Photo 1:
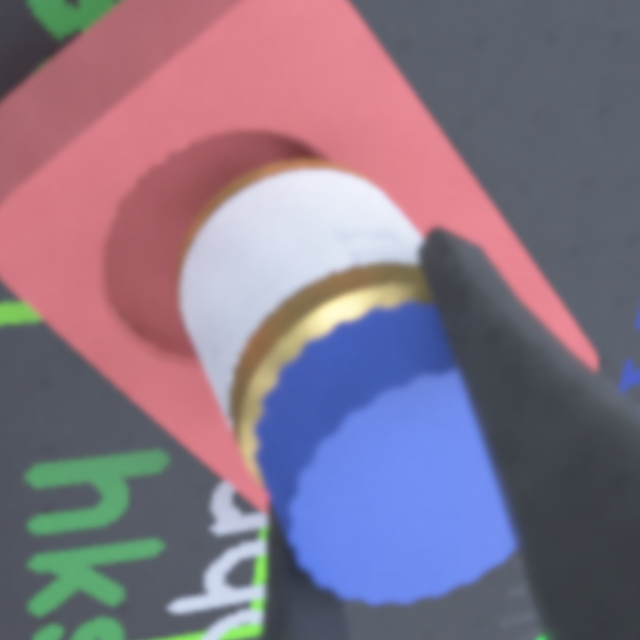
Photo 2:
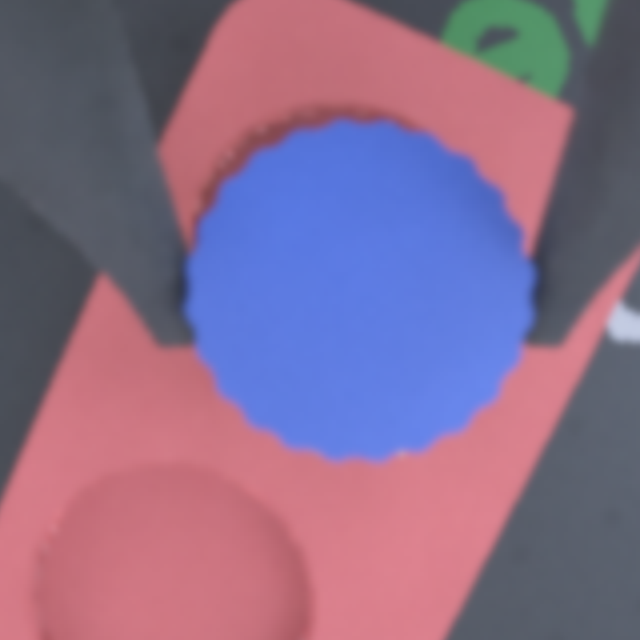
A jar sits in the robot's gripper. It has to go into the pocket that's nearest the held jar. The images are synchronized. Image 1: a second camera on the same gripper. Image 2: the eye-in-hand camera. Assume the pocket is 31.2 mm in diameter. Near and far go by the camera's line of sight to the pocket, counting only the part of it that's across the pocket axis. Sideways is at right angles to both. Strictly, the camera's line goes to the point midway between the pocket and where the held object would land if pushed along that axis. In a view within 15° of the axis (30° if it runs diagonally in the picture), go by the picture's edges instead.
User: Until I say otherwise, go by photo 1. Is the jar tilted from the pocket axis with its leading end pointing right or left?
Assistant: Right
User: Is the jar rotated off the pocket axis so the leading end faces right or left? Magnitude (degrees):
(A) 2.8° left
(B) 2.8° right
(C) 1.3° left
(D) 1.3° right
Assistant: B
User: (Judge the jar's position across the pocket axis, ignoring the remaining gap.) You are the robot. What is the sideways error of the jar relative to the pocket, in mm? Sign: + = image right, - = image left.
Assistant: +4.9 mm
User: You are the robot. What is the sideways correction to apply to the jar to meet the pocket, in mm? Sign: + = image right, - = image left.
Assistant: -4.9 mm
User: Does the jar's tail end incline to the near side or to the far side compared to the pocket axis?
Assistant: Near side
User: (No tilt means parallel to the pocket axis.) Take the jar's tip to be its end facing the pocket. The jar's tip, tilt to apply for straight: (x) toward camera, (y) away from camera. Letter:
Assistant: x
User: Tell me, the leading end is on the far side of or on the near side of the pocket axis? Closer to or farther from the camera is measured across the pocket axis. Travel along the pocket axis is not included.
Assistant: Far side
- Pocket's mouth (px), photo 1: (231, 253)
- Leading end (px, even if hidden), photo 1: (286, 260)
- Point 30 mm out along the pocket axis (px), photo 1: (327, 395)
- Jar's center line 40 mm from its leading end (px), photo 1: (407, 455)
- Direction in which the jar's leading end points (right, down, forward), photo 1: [-0.27, -0.31, 0.91]
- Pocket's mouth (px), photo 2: (334, 254)
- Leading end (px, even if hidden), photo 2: (359, 304)
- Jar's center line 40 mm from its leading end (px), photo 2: (360, 292)
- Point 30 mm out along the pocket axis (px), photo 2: (329, 268)
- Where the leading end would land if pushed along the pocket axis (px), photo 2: (359, 302)
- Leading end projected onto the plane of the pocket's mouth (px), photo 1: (276, 247)
